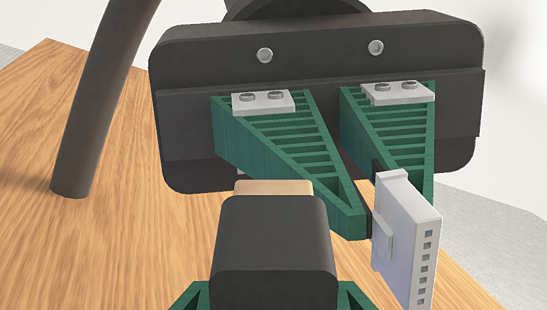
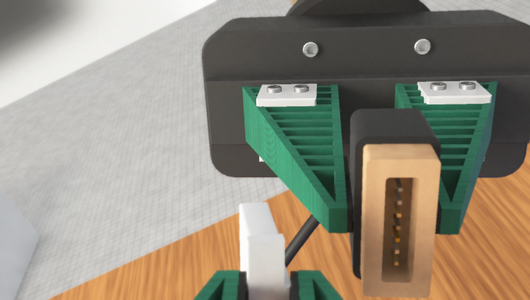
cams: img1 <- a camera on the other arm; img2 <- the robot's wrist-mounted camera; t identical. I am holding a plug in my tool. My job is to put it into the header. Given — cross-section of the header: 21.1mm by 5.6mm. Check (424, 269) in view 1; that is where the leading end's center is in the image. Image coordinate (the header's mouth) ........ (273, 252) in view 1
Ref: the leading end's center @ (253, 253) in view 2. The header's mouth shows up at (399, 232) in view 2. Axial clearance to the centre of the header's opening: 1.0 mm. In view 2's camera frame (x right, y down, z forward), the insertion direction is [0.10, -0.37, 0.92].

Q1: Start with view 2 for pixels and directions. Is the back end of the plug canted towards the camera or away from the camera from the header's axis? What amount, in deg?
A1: towards, 1.5 deg
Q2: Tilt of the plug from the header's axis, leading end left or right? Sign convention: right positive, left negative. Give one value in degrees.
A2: -14.3
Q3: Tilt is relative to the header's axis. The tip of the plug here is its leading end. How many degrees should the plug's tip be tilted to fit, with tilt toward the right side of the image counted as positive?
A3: 14.3°
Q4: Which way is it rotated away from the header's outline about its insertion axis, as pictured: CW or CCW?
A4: CW
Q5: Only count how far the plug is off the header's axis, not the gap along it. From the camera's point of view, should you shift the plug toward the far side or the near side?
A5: The near side
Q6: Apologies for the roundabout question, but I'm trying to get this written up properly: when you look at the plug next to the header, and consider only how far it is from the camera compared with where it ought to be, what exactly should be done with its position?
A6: Move it closer to the camera
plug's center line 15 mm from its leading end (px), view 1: (387, 220)
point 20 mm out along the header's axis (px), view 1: (273, 192)
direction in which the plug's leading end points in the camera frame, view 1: [0.25, 0.45, -0.86]
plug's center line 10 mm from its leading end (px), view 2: (261, 284)
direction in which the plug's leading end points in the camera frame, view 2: [-0.15, -0.33, 0.93]
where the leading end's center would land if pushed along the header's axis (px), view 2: (254, 250)
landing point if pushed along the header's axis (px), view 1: (425, 272)
